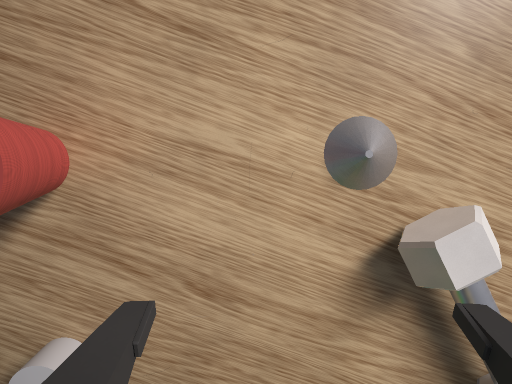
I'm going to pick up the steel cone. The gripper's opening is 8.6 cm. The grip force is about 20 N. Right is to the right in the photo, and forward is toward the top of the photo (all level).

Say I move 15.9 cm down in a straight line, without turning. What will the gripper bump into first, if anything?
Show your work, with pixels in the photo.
Path of the gripper's tip: (304, 307) to (276, 213)
Height above the table: 18.5 cm to 2.6 cm
Nothing is in the way.
Answer: Nothing
